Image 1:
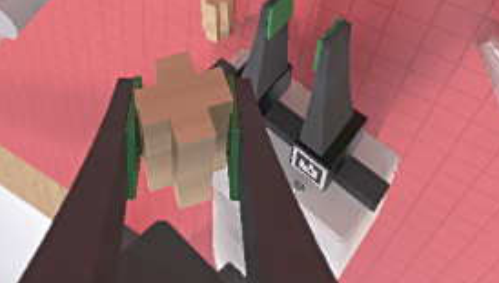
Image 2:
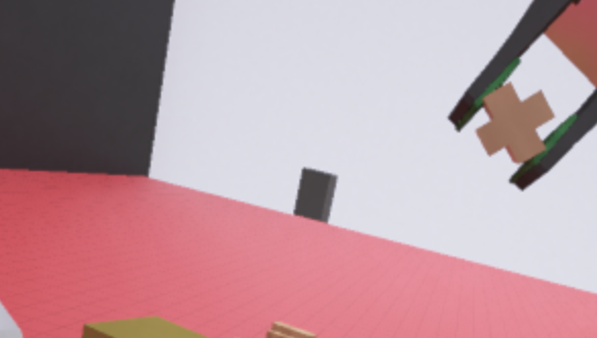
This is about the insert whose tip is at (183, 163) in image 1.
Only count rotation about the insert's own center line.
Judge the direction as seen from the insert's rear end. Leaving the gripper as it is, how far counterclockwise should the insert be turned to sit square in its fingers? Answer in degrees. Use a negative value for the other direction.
-17
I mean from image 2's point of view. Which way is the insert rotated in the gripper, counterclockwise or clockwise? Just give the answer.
clockwise
